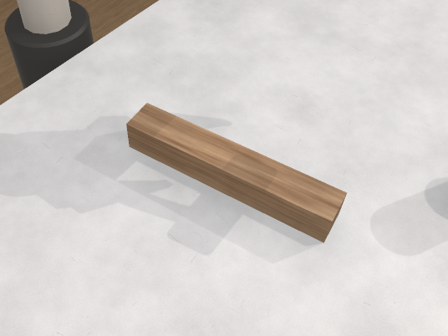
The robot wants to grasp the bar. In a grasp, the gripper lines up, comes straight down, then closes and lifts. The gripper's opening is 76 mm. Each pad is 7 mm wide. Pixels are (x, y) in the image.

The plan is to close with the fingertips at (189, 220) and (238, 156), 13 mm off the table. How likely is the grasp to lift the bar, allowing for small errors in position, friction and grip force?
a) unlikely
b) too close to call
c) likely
b
